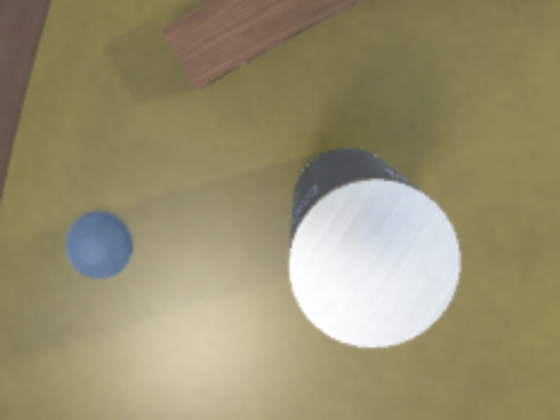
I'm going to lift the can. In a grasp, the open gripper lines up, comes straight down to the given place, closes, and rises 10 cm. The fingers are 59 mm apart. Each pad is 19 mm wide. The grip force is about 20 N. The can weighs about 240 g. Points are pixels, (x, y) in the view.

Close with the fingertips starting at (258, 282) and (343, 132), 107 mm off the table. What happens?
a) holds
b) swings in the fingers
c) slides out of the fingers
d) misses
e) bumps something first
c
